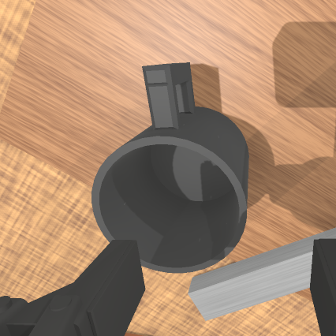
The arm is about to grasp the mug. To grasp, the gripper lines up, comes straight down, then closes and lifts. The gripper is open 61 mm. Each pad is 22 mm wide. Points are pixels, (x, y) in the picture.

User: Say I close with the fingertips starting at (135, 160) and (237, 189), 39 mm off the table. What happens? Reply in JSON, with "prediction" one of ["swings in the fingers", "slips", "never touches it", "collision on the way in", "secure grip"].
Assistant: {"prediction": "collision on the way in"}
